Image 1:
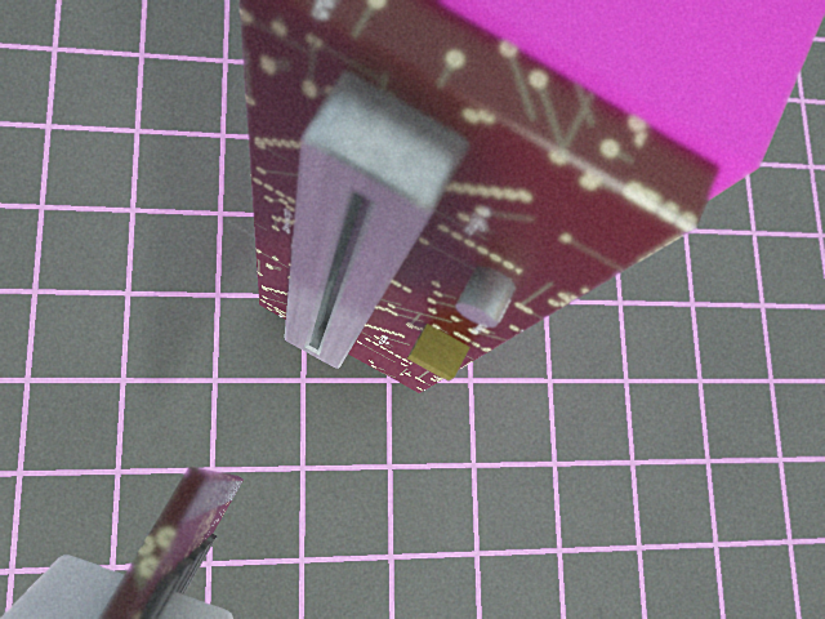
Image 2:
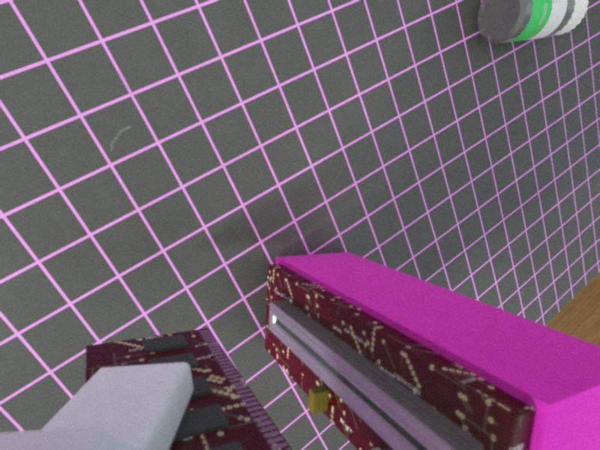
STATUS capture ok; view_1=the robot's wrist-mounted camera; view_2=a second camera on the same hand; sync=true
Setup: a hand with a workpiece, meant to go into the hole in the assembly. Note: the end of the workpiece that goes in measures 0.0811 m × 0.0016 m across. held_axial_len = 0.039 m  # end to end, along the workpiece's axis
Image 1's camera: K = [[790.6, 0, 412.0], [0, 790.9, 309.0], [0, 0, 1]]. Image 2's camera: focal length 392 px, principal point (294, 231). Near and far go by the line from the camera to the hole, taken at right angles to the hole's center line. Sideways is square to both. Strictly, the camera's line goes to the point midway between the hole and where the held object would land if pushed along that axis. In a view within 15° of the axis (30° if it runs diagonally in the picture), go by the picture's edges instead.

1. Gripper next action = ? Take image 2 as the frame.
It's lined up and straight, so guide it straight in.
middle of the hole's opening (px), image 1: (327, 301)
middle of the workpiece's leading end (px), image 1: (227, 475)
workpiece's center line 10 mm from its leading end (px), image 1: (185, 548)
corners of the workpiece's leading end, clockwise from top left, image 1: (192, 466), (235, 474), (243, 479), (210, 476)
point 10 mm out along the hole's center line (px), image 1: (290, 366)
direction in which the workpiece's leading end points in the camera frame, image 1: [0.46, -0.85, 0.27]
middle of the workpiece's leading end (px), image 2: (249, 389)
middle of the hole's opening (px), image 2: (330, 370)
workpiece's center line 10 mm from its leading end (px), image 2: (212, 397)
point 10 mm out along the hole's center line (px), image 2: (301, 377)
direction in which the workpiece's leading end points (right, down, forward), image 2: [0.89, -0.03, 0.46]
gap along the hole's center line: 25.8 mm
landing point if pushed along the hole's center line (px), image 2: (330, 370)
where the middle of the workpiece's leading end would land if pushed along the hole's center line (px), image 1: (327, 301)
